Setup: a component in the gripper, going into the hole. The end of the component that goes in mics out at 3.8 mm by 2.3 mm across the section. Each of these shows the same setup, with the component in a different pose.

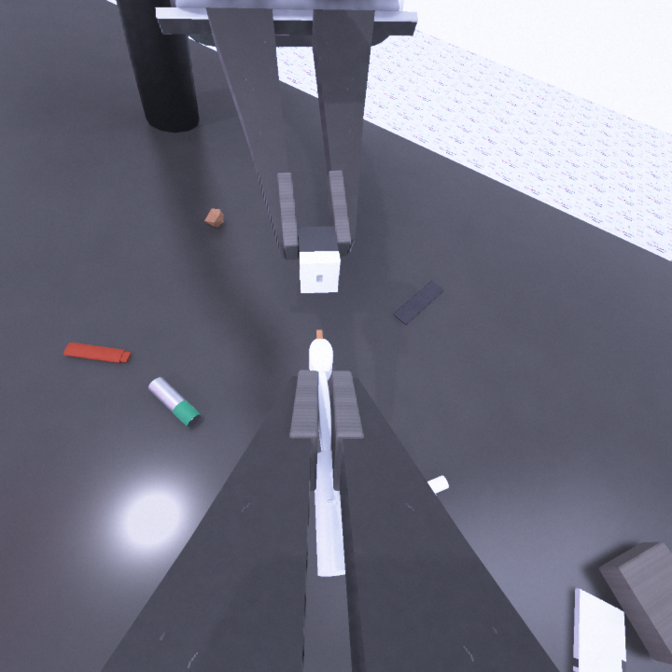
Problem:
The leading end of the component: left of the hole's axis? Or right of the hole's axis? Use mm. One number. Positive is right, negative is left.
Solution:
-2.4
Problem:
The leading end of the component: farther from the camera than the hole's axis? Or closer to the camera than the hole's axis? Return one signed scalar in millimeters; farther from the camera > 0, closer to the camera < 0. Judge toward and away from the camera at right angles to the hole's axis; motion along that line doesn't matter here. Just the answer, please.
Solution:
-0.4
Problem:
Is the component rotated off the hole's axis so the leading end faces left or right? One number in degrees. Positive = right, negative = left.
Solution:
1
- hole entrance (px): [319, 278]
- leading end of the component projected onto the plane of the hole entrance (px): [314, 278]
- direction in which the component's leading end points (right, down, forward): [-0.08, -0.77, 0.63]

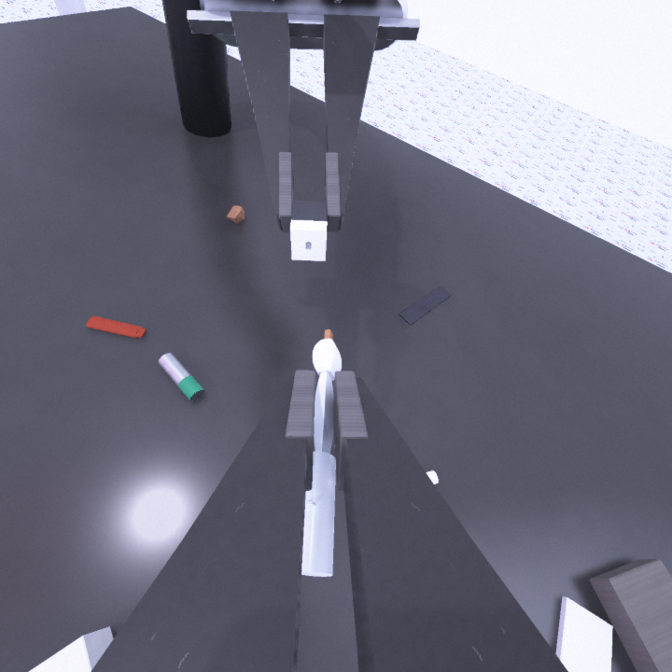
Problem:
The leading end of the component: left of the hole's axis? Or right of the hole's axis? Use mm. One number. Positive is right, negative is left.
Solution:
9.3
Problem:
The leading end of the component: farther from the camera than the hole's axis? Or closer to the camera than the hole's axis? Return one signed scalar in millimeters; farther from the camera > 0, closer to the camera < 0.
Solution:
0.1
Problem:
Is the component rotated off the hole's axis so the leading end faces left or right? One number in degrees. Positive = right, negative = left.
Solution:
2
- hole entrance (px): [308, 245]
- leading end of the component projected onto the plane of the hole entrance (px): [328, 246]
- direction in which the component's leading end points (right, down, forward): [0.03, -0.78, 0.63]

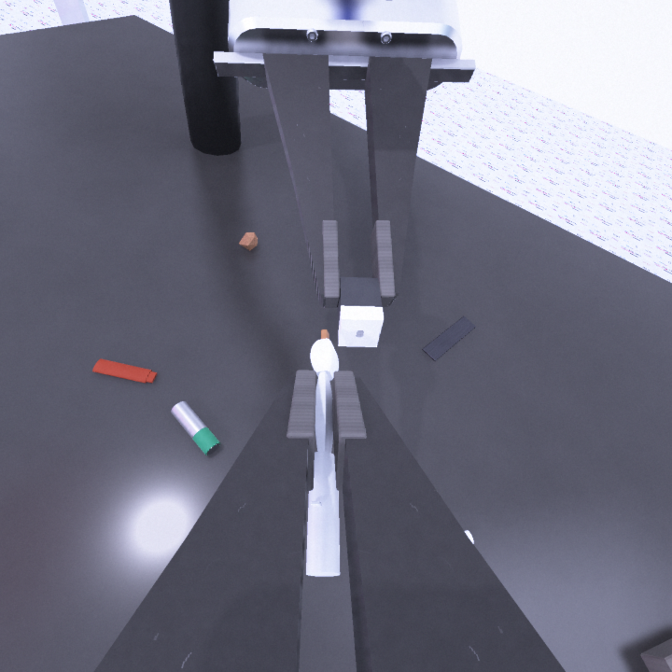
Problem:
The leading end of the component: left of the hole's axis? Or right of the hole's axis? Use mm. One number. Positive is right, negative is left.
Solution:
-13.3
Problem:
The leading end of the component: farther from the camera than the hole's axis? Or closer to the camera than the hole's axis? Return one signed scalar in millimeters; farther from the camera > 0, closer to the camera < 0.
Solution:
-8.1
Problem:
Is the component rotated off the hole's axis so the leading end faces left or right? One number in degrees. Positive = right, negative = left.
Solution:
0
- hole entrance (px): [360, 333]
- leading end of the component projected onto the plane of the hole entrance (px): [325, 321]
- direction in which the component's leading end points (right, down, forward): [-0.01, -0.78, 0.63]

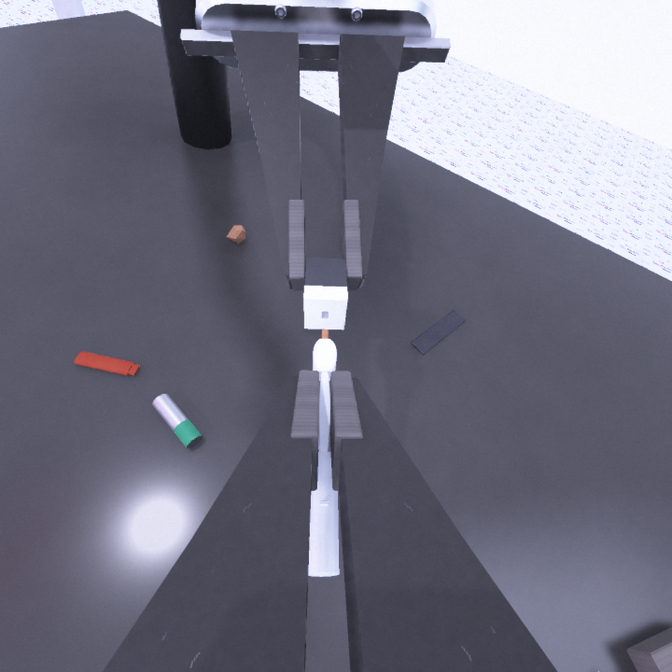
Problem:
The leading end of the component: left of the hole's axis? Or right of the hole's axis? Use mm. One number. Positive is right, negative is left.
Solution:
0.0
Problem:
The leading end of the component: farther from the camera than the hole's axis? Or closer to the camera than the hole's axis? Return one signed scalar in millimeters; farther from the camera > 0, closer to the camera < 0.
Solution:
0.0
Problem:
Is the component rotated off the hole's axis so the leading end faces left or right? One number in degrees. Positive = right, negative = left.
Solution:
0
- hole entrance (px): [325, 315]
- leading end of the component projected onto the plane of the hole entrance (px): [325, 315]
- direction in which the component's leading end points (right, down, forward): [-0.01, -0.78, 0.63]

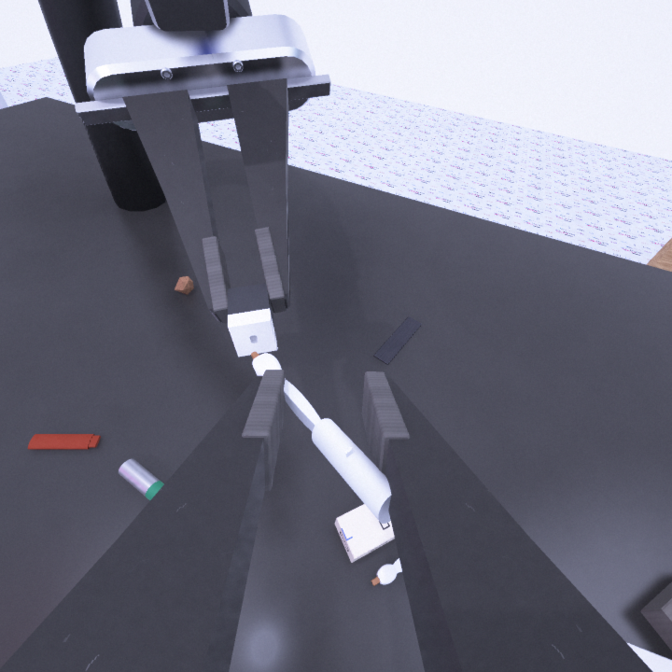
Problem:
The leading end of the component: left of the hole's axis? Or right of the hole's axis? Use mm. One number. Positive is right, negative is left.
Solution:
-0.2
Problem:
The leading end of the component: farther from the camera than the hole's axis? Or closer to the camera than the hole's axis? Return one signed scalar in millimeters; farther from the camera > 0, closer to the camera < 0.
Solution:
-1.0
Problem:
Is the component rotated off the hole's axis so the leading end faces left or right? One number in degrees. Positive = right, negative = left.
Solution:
-22
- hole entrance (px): [254, 339]
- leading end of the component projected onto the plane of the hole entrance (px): [253, 337]
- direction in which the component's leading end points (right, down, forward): [-0.58, -0.42, 0.70]

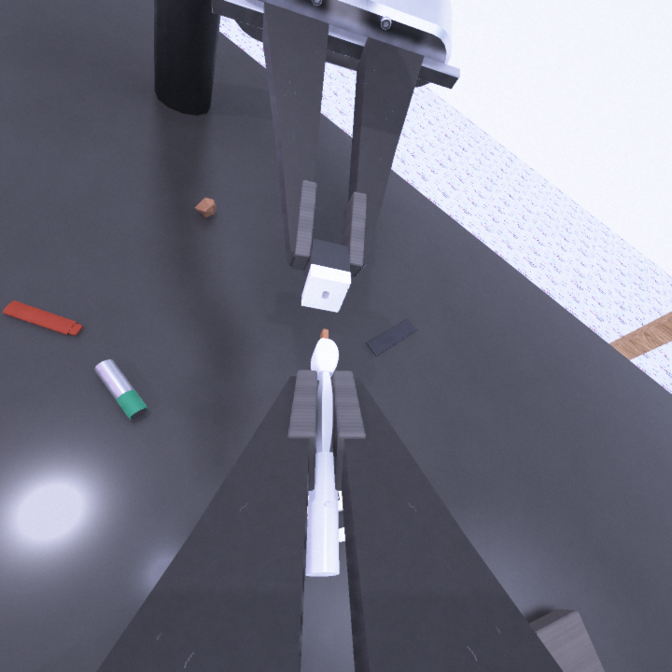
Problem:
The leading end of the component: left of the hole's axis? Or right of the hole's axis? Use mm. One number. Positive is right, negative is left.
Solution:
-0.1
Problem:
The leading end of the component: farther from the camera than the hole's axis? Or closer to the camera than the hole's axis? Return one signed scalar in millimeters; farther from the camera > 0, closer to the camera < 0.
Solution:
0.0
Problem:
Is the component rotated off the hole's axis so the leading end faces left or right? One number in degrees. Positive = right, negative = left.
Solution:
0
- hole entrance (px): [325, 295]
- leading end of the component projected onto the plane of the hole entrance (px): [325, 295]
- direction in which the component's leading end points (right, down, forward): [-0.01, -0.78, 0.63]

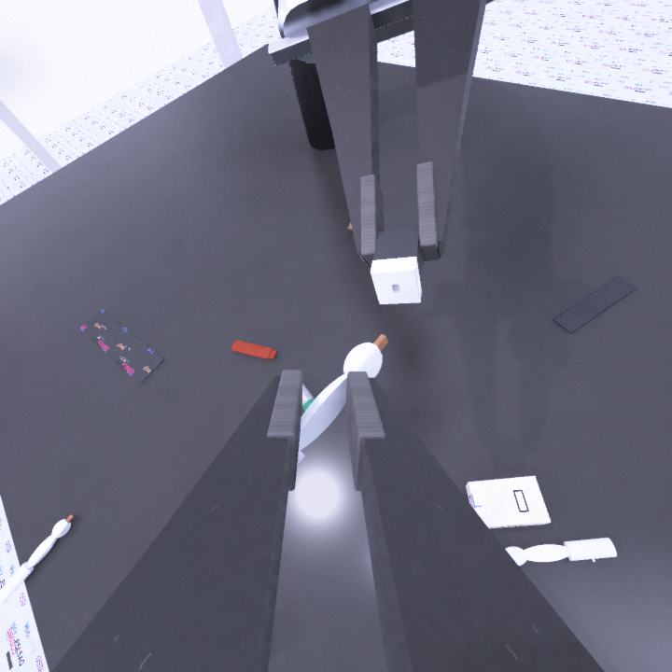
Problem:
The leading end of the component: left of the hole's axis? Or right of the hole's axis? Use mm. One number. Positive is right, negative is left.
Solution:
-1.3
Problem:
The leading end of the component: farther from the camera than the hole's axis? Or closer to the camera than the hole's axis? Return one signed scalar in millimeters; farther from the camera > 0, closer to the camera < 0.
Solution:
2.9
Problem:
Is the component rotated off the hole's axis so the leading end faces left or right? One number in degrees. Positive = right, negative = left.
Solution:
28
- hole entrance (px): [396, 288]
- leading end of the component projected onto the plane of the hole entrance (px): [391, 293]
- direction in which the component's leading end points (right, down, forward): [0.64, -0.70, 0.32]
